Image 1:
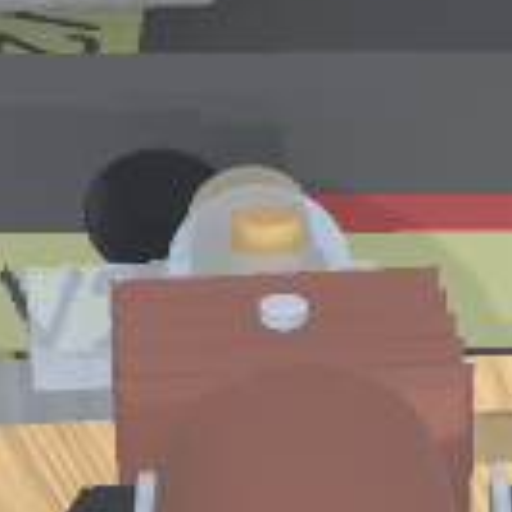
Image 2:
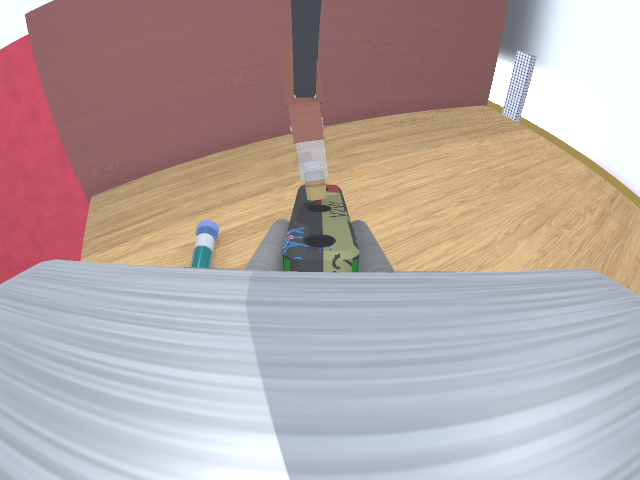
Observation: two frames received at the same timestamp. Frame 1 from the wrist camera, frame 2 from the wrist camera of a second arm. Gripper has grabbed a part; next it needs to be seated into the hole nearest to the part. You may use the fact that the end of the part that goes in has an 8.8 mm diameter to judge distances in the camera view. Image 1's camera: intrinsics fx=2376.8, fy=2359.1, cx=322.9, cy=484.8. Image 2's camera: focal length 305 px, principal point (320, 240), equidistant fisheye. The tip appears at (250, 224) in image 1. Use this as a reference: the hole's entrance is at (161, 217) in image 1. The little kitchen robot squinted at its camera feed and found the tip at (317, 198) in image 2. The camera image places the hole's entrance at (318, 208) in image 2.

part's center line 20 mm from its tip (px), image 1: (270, 339)
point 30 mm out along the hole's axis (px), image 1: (133, 458)
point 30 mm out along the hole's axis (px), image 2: (320, 137)
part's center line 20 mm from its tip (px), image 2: (311, 153)
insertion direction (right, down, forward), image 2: [-0.02, 0.92, 0.39]
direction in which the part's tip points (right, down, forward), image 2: [0.13, 0.94, 0.31]
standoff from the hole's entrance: 2.7 mm
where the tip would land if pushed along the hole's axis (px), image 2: (317, 204)
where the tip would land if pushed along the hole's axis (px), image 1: (251, 206)

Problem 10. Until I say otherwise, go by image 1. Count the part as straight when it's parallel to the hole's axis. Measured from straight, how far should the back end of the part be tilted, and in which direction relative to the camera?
9°, away from the camera

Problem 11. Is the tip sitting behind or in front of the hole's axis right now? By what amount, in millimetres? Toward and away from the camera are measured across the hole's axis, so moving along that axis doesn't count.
1.5 mm in front

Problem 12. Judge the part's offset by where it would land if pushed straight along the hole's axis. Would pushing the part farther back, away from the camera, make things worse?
No

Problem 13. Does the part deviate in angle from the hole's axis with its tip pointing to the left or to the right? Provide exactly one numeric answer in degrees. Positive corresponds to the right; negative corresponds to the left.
-4

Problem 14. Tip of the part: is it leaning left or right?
Left.

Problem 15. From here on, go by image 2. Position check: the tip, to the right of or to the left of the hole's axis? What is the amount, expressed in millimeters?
0.9 mm left

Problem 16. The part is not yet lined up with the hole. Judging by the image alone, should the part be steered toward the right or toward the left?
Toward the right
